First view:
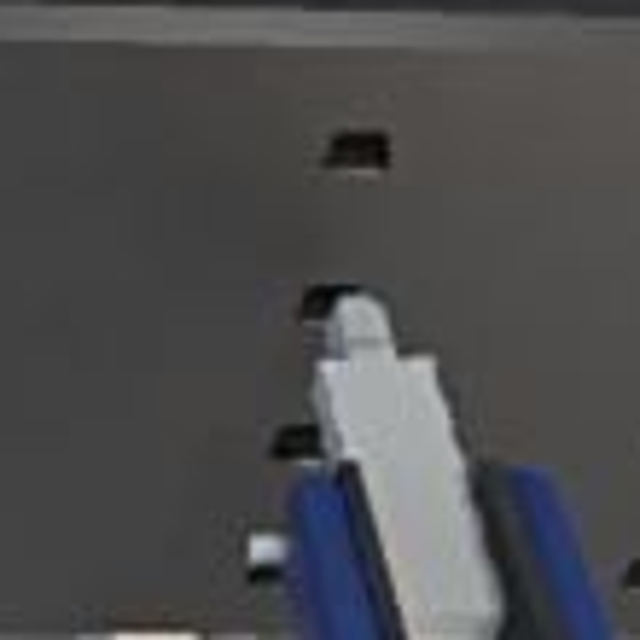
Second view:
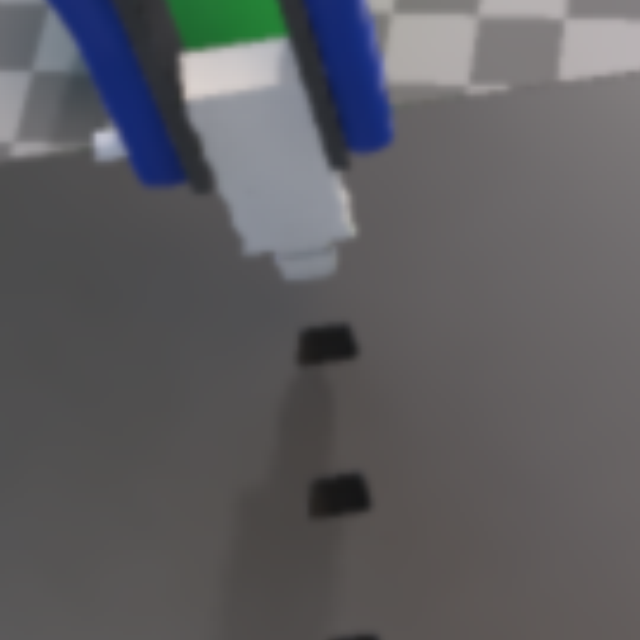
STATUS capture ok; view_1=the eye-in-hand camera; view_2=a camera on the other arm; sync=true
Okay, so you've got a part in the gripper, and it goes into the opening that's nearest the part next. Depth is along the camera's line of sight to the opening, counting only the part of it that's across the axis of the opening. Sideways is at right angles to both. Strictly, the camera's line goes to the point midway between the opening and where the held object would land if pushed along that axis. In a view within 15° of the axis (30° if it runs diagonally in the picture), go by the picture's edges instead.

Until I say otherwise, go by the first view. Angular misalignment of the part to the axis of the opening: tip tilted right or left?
Right

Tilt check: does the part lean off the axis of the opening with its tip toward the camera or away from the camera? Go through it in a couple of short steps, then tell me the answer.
Tip at [351, 302]
30 mm back along its center line: [437, 619]
If it were straight, that would be at [446, 574]
The difference has a component of 44.0 px away from the camera
At about 11.1 px/mm, that's 44.0 / 11.1 = 4.0 mm
Its tail end leans asin(4.0 / 30) = 8° that way, so its tip points toward the camera
Final answer: Toward

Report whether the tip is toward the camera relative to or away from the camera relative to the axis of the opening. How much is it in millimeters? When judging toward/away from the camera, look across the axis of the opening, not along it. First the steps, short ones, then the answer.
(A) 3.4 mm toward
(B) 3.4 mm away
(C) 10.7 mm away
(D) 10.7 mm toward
The first view: tip at [351, 302], opening at [328, 305]
The second view: tip at [312, 269], opening at [325, 343]
Let g be the gap along the axis, d the offset away from the first view's camera, and s the offset to the right in the first view
s ≈ 1.7 mm
In the first view it looks 0.4 mm out along the axis: 0.61 g + 0.79 d - 0.01 s = 0.4
In the second view it looks 5.9 mm out along the axis: 0.55 g - 0.82 d + 0.19 s = 5.9
Solving: g = 5.1 mm, d = -3.4 mm
Final answer: A
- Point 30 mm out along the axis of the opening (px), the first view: [415, 565]
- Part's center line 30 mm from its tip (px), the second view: [242, 74]
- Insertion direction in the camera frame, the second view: [0.03, 0.49, 0.87]
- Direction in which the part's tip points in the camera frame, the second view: [0.00, 0.36, 0.93]
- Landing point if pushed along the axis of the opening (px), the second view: [323, 303]
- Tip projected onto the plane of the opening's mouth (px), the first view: [338, 264]

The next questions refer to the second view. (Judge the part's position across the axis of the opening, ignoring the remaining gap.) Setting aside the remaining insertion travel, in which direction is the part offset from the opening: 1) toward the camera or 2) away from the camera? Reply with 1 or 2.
2

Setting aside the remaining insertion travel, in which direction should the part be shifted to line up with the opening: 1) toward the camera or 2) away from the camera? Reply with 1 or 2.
1
